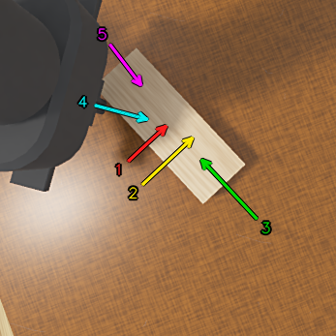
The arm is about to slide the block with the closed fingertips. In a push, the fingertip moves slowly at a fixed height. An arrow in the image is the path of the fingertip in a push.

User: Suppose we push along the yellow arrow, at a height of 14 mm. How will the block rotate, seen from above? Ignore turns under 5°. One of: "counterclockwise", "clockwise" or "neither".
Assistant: counterclockwise
